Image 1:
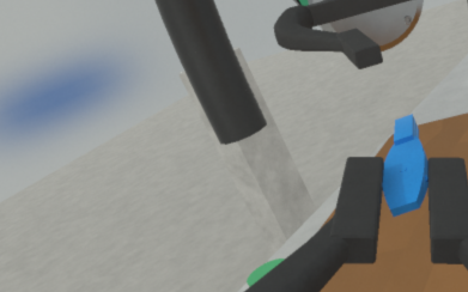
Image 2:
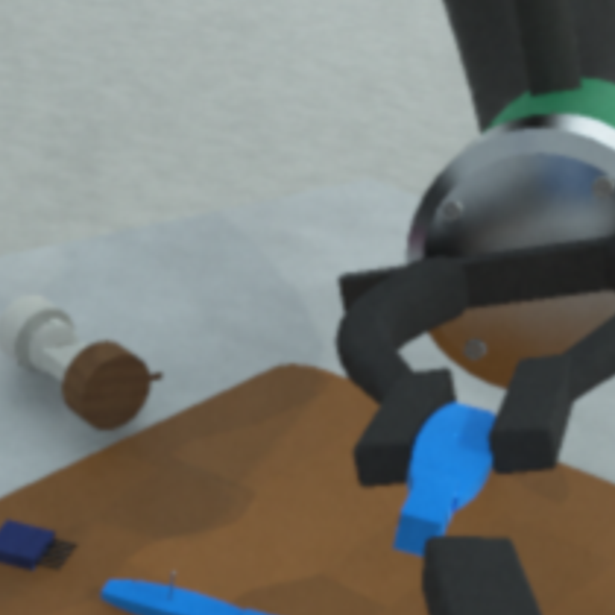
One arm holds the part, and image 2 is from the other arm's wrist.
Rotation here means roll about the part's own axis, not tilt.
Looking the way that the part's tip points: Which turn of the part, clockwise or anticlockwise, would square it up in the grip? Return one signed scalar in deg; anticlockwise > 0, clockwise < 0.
-22

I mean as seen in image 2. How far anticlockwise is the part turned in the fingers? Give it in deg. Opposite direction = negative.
-22

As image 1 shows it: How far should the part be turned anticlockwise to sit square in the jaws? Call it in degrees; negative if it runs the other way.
-22

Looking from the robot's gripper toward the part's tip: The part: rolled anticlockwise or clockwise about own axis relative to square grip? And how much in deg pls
anticlockwise, 22 degrees
